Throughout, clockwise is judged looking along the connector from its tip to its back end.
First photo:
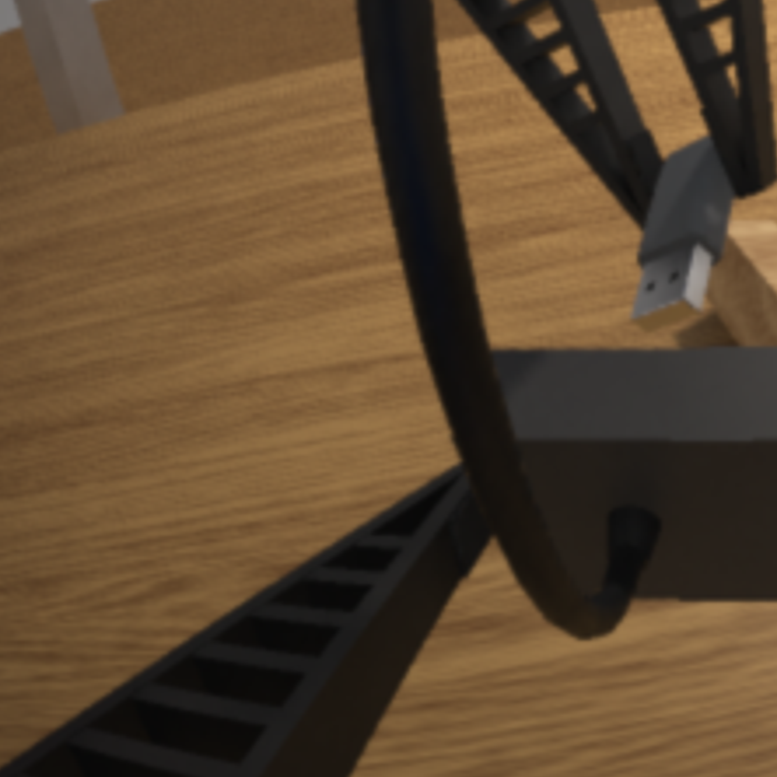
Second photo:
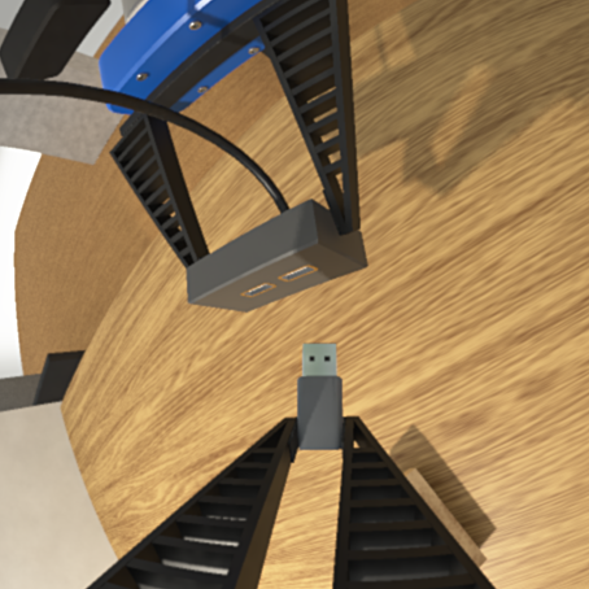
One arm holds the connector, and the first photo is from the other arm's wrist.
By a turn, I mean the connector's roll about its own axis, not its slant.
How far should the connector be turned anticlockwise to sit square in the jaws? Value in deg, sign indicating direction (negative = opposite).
-5
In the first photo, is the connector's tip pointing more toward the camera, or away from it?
toward
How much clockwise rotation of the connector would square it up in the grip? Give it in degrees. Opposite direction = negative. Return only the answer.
5
